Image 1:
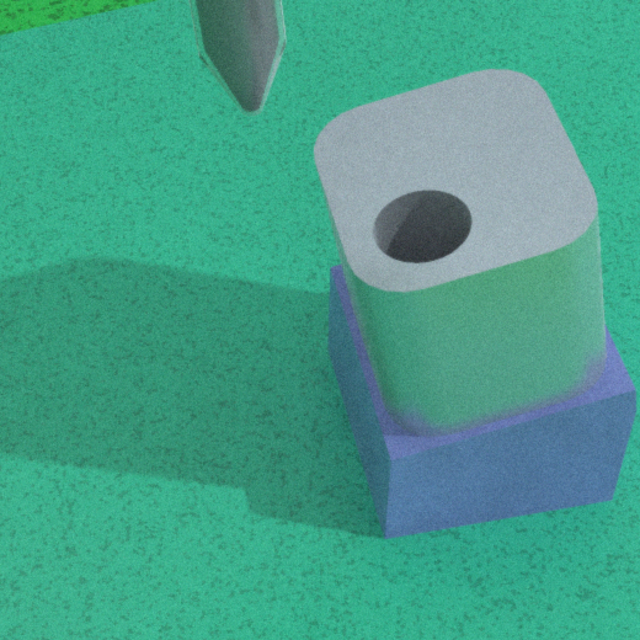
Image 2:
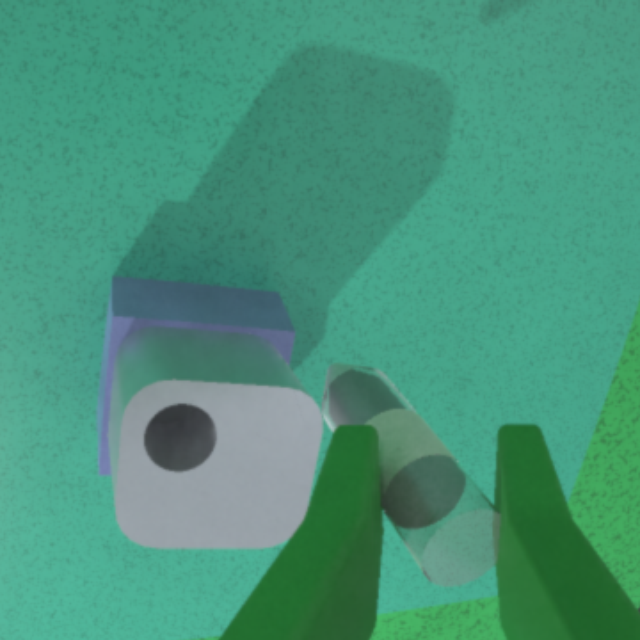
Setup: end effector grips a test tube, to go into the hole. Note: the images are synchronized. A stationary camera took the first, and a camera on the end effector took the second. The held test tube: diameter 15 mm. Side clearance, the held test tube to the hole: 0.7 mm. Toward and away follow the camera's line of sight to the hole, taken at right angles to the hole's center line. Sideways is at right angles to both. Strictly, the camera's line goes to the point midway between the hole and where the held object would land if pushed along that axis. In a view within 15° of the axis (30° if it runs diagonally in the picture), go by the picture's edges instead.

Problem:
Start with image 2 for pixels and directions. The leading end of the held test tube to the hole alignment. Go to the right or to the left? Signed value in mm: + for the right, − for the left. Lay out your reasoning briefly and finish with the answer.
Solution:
Tip at (335, 370), hole at (180, 438)
Gap along the axis ≈ 9.5 mm
Pushed straight in, it lands at (323, 356)
Its miss has a component of 165.3 px to the right
Scale that way ≈ 4.53 px/mm
Offset = 165.3 / 4.53 = 36.5 mm
So: -36.5
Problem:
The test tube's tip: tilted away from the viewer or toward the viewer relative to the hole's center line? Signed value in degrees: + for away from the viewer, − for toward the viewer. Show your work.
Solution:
Tip at (335, 370)
50 mm back along its center line: (436, 507)
If it were straight, that would be at (429, 479)
The difference has a component of 29.9 px away from the viewer
At about 4.97 px/mm, that's 29.9 / 4.97 = 6.0 mm
Its back end leans asin(6.0 / 50) = 7° that way, so its tip points toward the viewer
So: -7
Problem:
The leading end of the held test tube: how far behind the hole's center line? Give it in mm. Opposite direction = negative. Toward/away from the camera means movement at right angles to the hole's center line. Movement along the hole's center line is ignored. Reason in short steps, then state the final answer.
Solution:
Image 2: tip at (335, 370), hole at (180, 438)
Image 1: tip at (251, 109), hole at (422, 225)
Let g be the gap along the axis, d the offset away from image 2's camera, and s the offset to the right in image 2
s ≈ 36.5 mm
In image 2 it looks -4.5 mm out along the axis: 0.43 g + 0.88 d - 0.22 s = -4.5
In image 1 it looks 25.6 mm out along the axis: 0.69 g + 0.49 d + 0.53 s = 25.6
Solving: g = 9.5 mm, d = -0.6 mm
So: -0.6
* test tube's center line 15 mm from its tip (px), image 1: (240, 37)
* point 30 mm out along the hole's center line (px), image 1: (396, 90)
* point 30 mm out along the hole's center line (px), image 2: (200, 504)
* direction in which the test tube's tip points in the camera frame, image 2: [-0.41, -0.57, 0.71]
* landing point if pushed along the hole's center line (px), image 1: (263, 148)
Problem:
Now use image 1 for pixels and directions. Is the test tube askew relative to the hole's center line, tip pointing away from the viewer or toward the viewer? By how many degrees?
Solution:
toward, 4°
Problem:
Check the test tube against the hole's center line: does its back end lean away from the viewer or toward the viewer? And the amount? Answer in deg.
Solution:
away, 4°
